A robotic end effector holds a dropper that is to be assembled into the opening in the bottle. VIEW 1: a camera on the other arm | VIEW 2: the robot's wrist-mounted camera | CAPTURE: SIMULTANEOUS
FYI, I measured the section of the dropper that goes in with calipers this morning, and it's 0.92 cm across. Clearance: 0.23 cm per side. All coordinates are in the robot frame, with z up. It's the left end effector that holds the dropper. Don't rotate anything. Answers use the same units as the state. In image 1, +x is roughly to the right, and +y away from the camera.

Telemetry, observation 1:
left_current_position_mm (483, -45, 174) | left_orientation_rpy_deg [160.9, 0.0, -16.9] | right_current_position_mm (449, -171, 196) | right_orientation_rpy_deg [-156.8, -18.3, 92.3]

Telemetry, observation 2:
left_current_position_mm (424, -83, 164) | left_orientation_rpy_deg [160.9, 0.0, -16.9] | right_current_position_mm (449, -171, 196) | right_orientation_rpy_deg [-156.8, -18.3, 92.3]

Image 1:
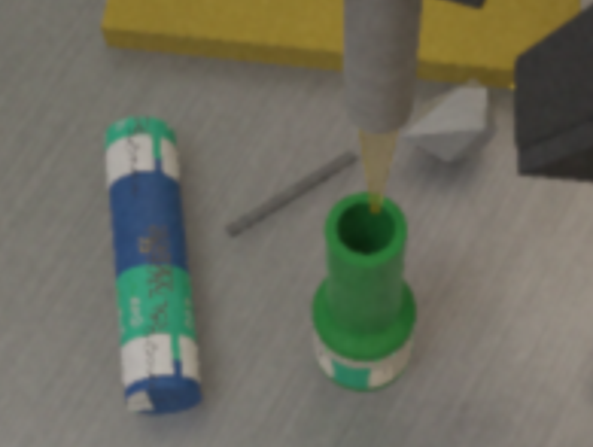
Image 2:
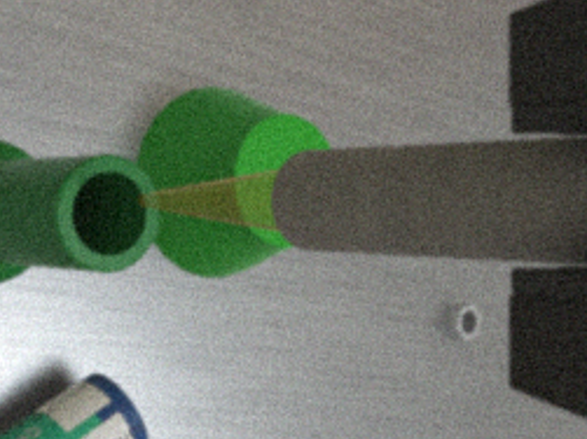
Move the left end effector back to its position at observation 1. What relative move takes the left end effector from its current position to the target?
(59, 38, 10)
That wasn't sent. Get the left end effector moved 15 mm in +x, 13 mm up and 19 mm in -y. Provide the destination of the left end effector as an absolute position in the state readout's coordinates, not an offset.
(439, -102, 177)
